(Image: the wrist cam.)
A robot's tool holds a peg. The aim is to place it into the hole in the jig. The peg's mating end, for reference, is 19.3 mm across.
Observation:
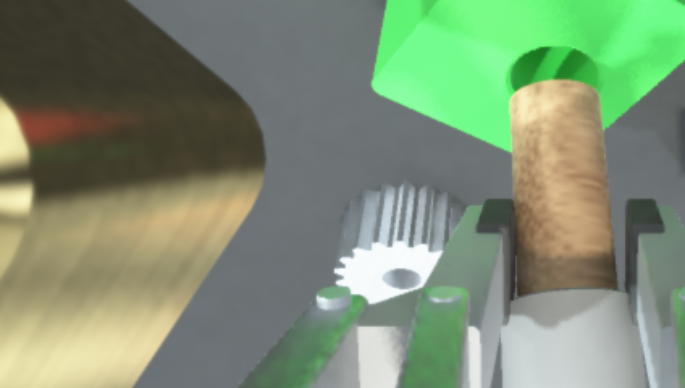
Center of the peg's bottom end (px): x=554, y=101
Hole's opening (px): x=554, y=81
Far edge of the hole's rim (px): x=555, y=111
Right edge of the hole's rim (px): x=599, y=80
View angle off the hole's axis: 45°
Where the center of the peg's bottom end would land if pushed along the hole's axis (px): x=554, y=71
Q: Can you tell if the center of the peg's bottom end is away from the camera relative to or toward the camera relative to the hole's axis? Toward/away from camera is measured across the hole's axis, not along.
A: Toward
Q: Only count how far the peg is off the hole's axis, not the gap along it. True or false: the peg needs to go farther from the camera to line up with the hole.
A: True
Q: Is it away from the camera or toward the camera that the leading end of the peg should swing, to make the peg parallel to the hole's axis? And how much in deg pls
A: Away, 16°
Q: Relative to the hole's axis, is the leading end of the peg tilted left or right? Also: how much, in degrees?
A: Left, 2°
